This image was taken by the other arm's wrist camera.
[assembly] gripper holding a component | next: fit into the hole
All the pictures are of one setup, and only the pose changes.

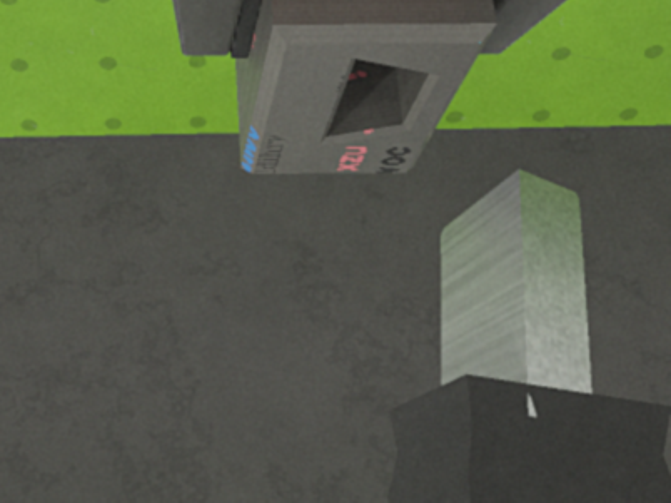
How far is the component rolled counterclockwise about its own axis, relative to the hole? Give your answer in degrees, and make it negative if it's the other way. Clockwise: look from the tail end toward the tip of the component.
-8.7

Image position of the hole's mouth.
[378, 105]

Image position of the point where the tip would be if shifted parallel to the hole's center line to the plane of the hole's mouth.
[497, 115]

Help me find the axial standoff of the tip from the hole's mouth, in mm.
11.6 mm

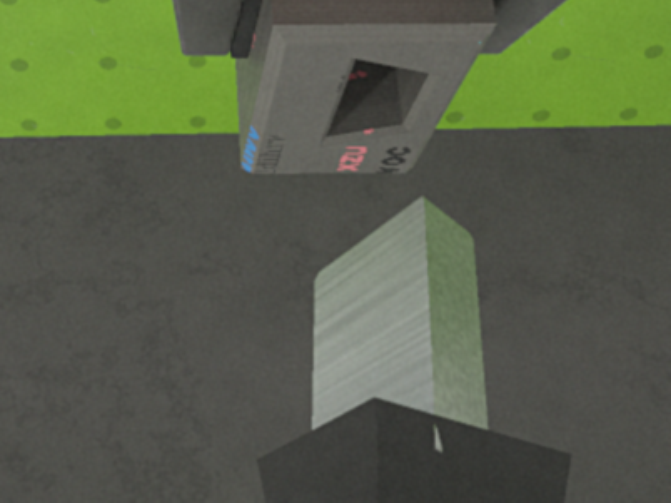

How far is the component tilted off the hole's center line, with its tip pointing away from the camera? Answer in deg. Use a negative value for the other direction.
11.5

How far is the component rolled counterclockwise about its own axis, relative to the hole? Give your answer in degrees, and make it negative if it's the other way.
-22.8

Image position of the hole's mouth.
[378, 105]

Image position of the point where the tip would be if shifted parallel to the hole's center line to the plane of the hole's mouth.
[381, 98]

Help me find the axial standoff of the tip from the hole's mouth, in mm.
18.1 mm

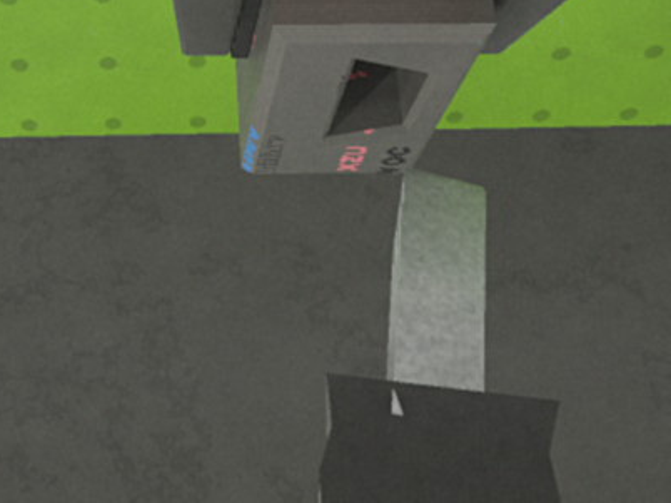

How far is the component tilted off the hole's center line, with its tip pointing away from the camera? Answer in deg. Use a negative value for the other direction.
5.4

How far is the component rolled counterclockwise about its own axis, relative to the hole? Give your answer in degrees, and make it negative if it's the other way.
8.7

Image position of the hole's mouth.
[378, 105]

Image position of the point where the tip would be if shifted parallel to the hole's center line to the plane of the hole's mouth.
[423, 102]

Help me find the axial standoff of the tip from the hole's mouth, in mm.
13.3 mm

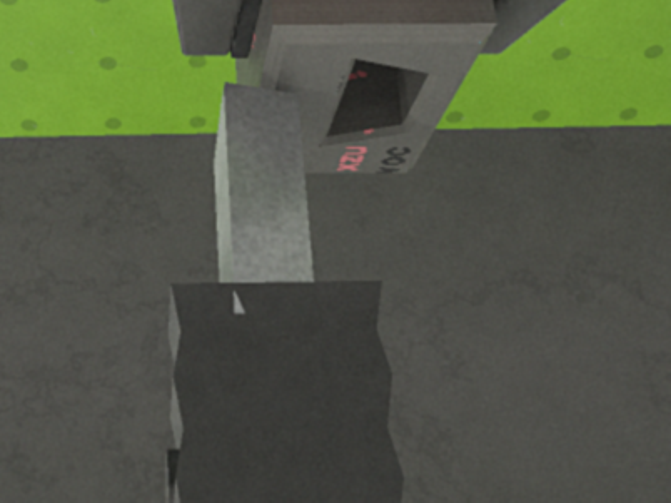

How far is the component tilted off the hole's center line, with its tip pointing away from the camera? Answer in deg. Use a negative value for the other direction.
0.2

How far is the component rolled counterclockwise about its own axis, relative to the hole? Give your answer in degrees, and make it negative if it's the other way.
1.0

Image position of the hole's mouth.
[378, 105]

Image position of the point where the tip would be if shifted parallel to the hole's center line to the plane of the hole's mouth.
[254, 110]

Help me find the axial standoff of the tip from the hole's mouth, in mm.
1.1 mm
